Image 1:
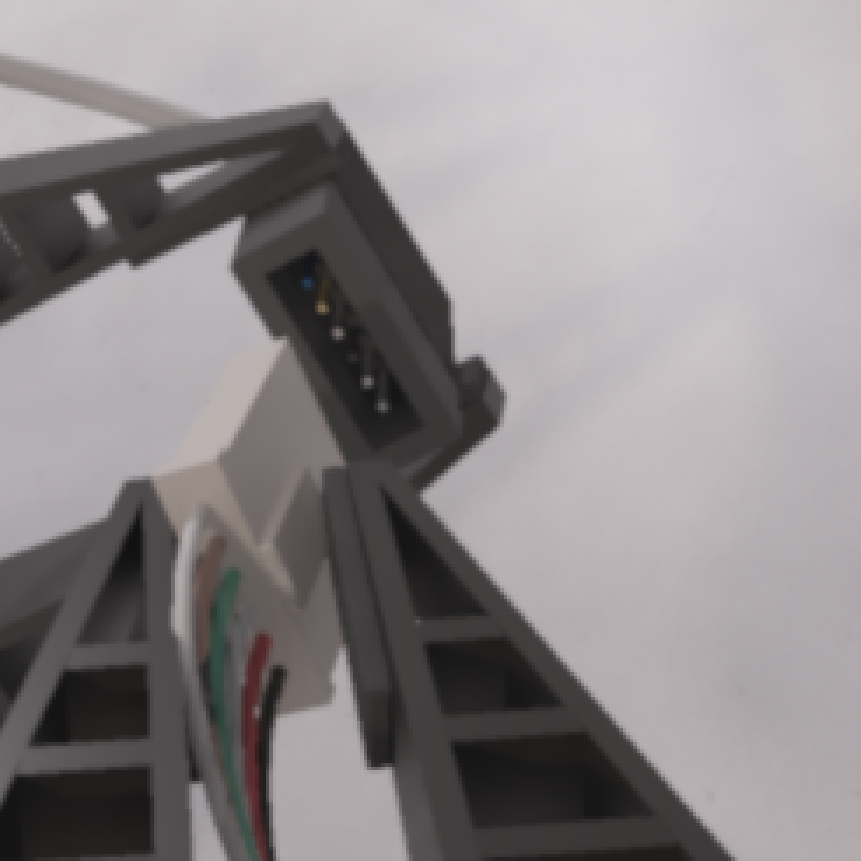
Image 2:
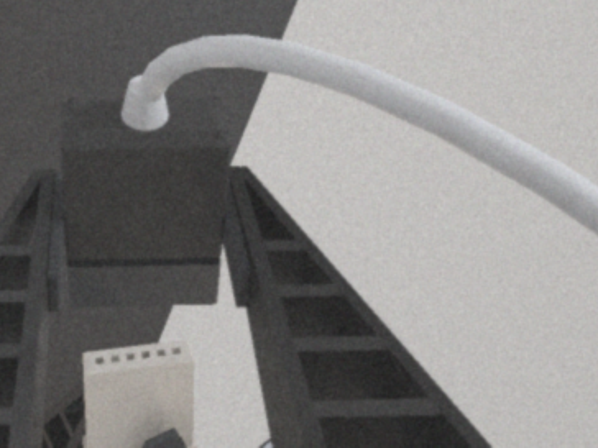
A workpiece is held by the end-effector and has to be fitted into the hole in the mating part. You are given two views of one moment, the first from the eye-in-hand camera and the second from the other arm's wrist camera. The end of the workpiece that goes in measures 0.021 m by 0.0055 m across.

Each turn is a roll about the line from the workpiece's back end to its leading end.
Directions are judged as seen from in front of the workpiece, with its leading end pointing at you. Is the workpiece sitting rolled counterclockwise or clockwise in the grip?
Clockwise
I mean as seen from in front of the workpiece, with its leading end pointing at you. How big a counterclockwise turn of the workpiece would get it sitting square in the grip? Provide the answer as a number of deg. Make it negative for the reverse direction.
+21.7
